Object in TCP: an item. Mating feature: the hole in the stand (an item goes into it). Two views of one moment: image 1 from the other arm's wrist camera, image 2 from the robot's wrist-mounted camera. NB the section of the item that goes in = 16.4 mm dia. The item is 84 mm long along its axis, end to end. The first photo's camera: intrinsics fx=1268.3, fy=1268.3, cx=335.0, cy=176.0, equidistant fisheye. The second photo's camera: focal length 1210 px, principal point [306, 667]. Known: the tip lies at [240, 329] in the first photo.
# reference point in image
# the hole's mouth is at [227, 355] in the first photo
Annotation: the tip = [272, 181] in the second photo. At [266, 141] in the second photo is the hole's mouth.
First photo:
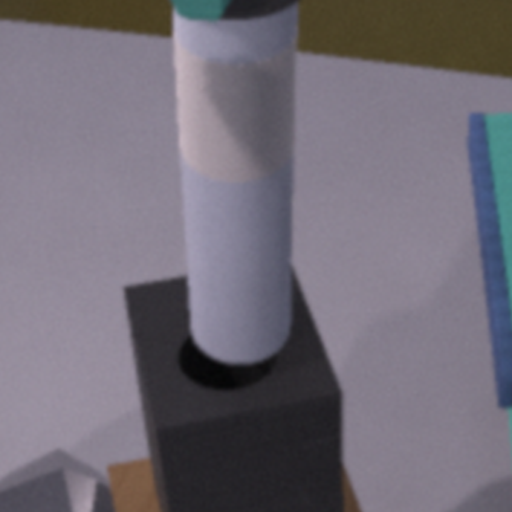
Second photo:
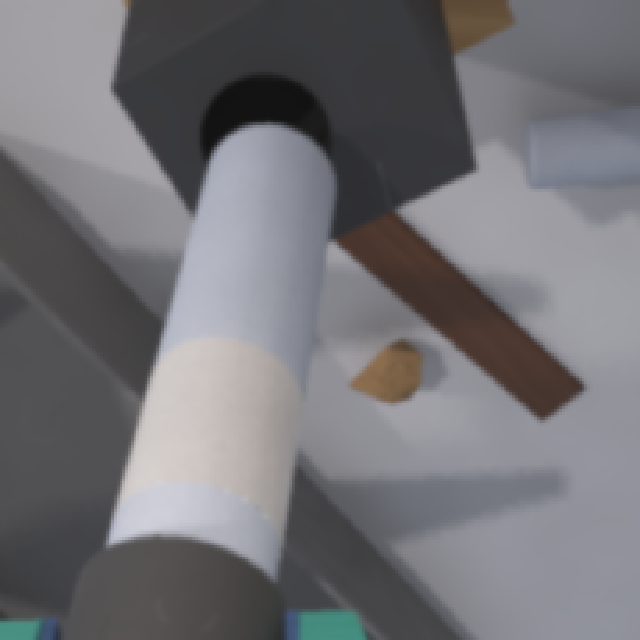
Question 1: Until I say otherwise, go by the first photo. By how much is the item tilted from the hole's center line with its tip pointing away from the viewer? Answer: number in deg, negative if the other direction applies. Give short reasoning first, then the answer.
Tip at [240, 329]
50 mm back along its center line: [236, 96]
If it were straight, that would be at [222, 71]
The difference has a component of 24.1 px toward the viewer
At about 3.67 px/mm, that's 24.1 / 3.67 = 6.6 mm
Its rear end leans asin(6.6 / 50) = 8° that way, so its tip points away from the viewer
Final answer: 8
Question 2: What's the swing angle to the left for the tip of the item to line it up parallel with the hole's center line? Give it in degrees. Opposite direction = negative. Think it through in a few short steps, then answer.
Tip at [240, 329]
50 mm back along its center line: [236, 96]
If it were straight, that would be at [222, 71]
The difference has a component of 12.0 px to the right
At about 7.06 px/mm, that's 12.0 / 7.06 = 1.7 mm
Its rear end leans asin(1.7 / 50) = 2° that way, so its tip points to the left
Final answer: -2
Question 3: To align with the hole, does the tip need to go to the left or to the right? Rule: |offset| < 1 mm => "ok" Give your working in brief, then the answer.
Tip at [240, 329], hole at [227, 355]
Gap along the axis ≈ 5.8 mm
Pushed straight in, it lands at [242, 354]
Its miss has a component of 15.3 px to the right
Scale that way ≈ 5.88 px/mm
Offset = 15.3 / 5.88 = 2.6 mm
Final answer: left
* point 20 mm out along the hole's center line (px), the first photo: [219, 264]
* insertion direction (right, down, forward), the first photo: [0.01, 0.81, 0.58]
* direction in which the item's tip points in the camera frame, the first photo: [-0.04, 0.73, 0.68]
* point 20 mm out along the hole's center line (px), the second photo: [264, 221]
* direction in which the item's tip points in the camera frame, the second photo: [0.10, -0.80, 0.59]
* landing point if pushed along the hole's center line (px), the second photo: [272, 159]
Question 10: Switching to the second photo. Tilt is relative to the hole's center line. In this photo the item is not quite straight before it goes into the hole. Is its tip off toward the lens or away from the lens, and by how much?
Toward the lens, 5°
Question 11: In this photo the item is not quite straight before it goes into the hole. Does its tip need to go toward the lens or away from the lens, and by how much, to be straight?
Away from the lens, 5°
